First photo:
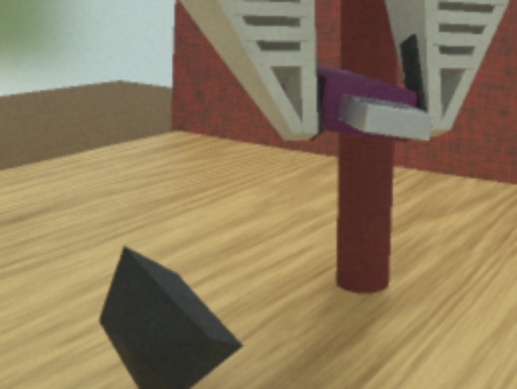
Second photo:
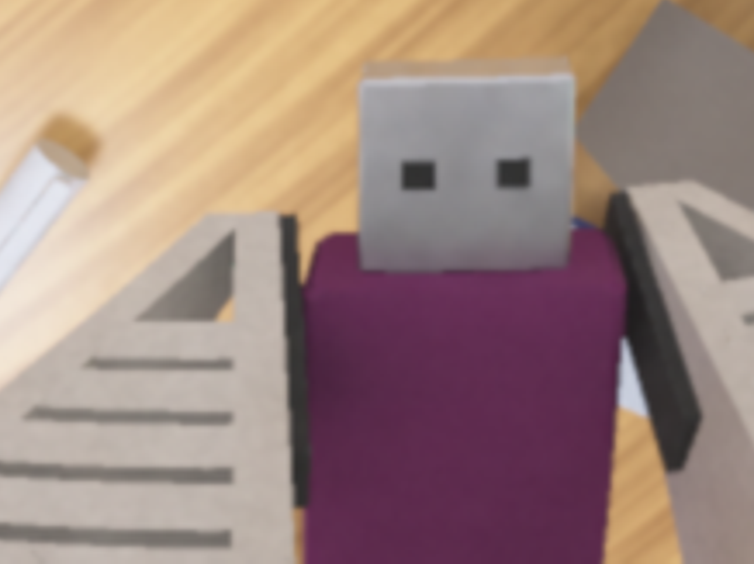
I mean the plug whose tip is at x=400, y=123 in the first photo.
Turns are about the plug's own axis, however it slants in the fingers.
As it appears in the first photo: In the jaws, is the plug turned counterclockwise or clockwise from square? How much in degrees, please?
8.9 deg clockwise
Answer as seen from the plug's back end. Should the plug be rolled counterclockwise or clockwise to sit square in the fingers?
clockwise
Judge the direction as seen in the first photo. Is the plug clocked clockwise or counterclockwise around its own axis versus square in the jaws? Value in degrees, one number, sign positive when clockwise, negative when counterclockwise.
8.9
